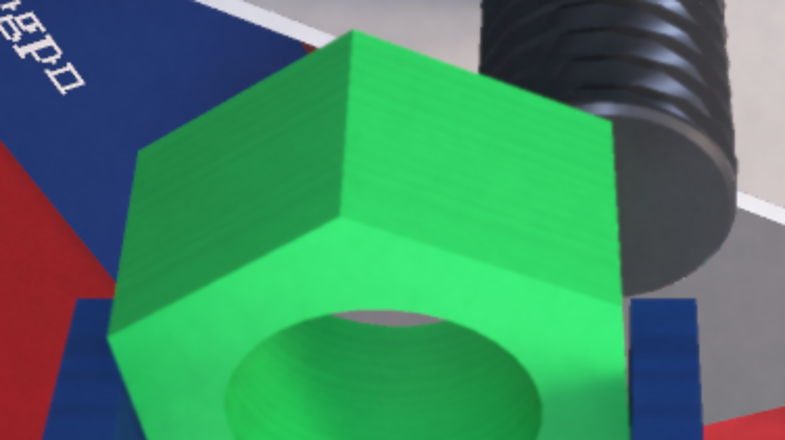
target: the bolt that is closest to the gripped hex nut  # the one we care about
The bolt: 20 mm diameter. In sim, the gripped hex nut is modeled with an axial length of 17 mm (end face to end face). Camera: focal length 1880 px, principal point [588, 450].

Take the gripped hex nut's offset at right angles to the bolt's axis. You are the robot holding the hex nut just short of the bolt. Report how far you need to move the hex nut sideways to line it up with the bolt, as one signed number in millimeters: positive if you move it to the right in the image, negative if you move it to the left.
+15 mm
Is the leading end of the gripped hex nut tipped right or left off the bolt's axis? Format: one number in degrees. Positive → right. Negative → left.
-2
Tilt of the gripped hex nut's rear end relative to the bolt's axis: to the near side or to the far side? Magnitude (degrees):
2 degrees to the far side
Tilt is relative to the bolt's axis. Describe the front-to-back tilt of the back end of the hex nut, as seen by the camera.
Leaning away from the camera
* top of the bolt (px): [604, 211]
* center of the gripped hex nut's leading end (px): [392, 229]
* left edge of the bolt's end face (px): [479, 204]
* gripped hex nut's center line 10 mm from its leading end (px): [388, 335]
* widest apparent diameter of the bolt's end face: 250 px
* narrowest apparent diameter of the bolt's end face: 183 px
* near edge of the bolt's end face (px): [614, 114]
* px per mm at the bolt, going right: 13.8
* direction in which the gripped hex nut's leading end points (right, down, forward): [-0.03, -0.79, 0.61]
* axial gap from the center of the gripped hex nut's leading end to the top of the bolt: 2 mm
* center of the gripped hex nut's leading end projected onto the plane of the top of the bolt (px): [394, 208]
